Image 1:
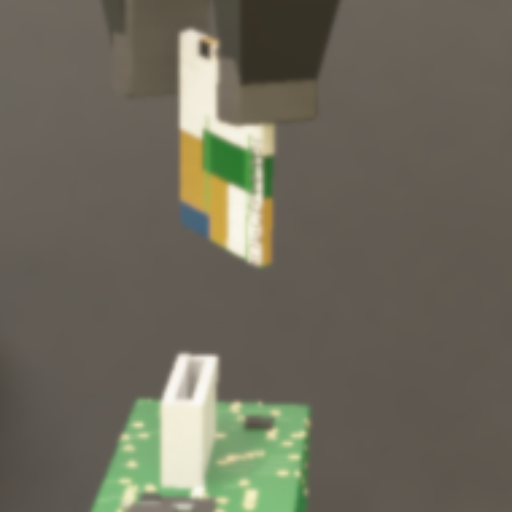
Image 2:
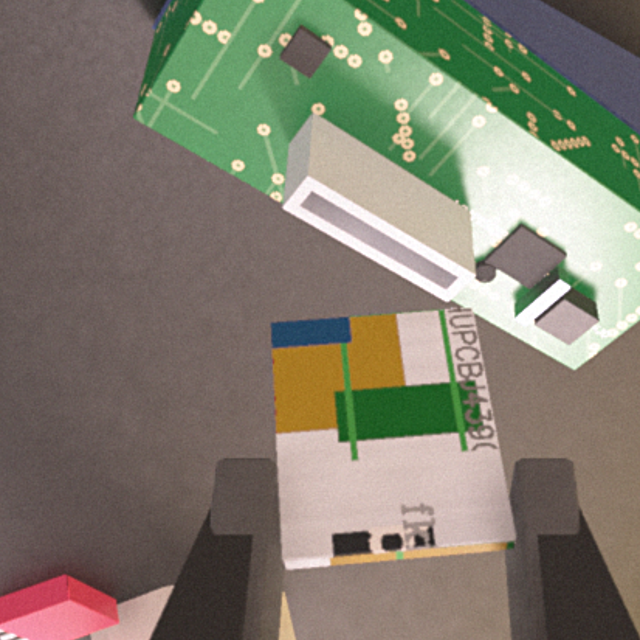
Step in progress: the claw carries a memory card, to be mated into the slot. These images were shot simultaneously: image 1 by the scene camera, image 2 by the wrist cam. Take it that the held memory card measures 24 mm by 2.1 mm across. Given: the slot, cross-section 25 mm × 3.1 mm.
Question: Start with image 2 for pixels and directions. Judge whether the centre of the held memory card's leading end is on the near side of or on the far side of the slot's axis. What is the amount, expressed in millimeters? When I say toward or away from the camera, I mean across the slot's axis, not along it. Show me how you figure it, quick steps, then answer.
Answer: Image 2: leading end at [372, 319], slot at [382, 243]
Image 1: leading end at [224, 243], slot at [190, 379]
Let g be the gap along the axis, d the offset away from image 2's camera, and s the offset to the right in image 2
s ≈ -1.2 mm
In image 2 it looks 8.8 mm out along the axis: 0.65 g + 0.76 d = 8.8
In image 1 it looks 21.8 mm out along the axis: 0.96 g - 0.14 d - 0.24 s = 21.8
Solving: g = 21.4 mm, d = -6.7 mm
Final answer: Near side, 6.7 mm
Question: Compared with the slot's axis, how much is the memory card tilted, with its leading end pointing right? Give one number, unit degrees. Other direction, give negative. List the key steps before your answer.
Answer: Leading end at [372, 319]
30 mm back along its center line: [398, 538]
If it were straight, that would be at [367, 529]
The difference has a component of 30.8 px right
At about 9.72 px/mm, that's 30.8 / 9.72 = 3.2 mm
Its back end leans asin(3.2 / 30) = 6° that way, so its leading end points left
Final answer: -6
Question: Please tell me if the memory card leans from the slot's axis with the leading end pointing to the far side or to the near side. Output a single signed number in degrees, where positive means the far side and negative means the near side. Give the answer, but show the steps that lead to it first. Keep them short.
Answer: Leading end at [372, 319]
30 mm back along its center line: [398, 538]
If it were straight, that would be at [367, 529]
The difference has a component of 10.1 px to the far side
At about 5.34 px/mm, that's 10.1 / 5.34 = 1.9 mm
Its back end leans asin(1.9 / 30) = 4° that way, so its leading end points to the near side
Final answer: -4
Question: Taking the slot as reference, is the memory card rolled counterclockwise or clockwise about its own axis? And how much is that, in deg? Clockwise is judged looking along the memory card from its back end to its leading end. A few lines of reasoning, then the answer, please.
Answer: Across its leading end, its midline runs from [271, 327] to [471, 311]
Matched to the slot, that would run from [285, 283] to [449, 352]
So it's rolled about 37° counterclockwise
Final answer: Counterclockwise, 37°
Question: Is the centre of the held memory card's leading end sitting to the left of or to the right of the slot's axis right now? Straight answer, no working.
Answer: Left
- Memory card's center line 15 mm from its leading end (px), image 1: [225, 154]
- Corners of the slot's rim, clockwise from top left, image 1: [187, 358], [206, 358], [192, 401], [173, 400]
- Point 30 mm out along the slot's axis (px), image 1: [192, 196]
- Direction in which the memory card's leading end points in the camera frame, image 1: [-0.02, 0.90, 0.43]
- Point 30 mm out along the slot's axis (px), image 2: [380, 410]
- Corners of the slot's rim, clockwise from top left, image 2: [311, 190], [459, 277], [446, 290], [299, 206]
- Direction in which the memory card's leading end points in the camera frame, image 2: [-0.10, -0.85, 0.52]
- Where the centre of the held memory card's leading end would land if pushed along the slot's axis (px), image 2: [374, 203]
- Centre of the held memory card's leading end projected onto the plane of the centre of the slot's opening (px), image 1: [222, 372]
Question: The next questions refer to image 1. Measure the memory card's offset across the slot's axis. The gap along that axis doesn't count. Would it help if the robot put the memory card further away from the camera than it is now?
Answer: No
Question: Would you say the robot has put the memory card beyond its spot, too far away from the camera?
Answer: Yes
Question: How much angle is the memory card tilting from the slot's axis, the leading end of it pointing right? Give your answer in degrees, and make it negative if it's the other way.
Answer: 0
